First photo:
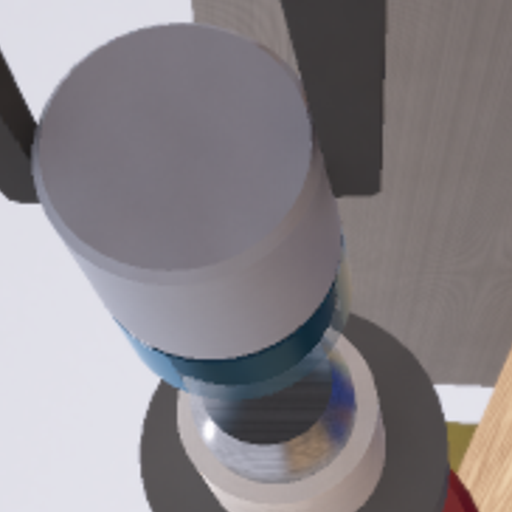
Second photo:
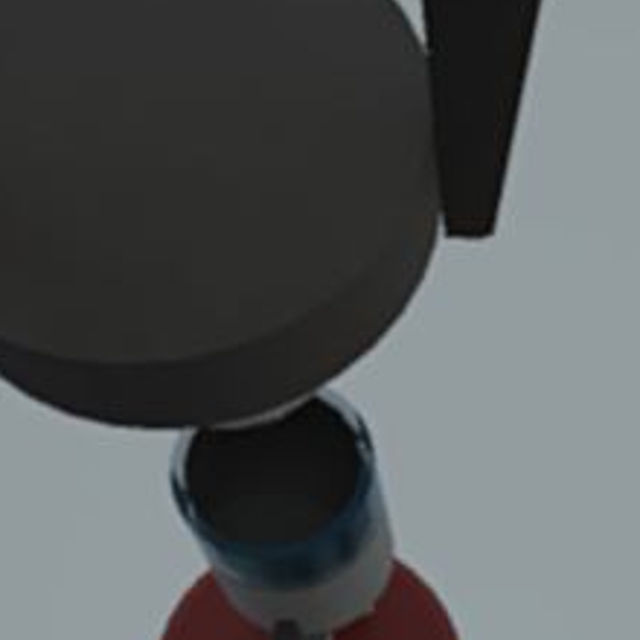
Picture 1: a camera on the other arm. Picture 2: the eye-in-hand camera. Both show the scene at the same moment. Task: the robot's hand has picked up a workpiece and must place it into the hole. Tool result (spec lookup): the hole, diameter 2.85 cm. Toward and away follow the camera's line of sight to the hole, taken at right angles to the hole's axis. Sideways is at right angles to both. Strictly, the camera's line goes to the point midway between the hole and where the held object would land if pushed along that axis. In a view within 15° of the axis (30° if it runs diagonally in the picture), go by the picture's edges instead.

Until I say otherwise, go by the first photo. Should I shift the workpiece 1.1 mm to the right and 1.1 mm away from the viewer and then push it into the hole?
Yes. It's already straight, so go ahead.

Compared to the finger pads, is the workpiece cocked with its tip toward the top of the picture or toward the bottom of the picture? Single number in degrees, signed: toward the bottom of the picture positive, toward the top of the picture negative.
0

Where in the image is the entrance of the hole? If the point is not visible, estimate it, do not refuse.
[235, 289]

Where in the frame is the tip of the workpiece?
[266, 381]

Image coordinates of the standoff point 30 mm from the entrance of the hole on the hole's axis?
[269, 373]

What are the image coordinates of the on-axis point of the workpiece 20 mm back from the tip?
[284, 425]

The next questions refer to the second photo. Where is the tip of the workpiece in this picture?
[243, 358]

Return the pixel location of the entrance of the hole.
[272, 465]

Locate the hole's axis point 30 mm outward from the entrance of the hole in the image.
[232, 361]

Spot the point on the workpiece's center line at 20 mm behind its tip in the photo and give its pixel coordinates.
[210, 268]

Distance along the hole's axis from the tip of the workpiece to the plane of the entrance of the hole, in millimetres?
29.9 mm

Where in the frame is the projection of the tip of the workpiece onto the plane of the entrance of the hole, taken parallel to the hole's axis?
[281, 462]

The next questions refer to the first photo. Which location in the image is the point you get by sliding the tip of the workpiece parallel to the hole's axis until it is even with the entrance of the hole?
[230, 298]
